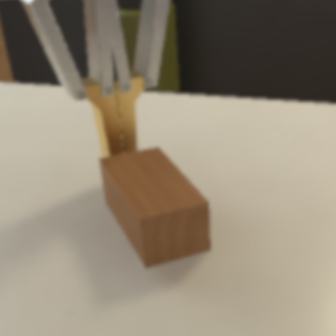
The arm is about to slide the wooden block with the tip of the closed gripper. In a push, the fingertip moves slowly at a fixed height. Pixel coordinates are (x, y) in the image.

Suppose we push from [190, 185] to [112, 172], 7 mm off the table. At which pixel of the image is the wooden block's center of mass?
[152, 202]

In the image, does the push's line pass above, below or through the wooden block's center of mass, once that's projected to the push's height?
Above it

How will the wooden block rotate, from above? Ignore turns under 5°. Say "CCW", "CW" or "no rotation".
CCW
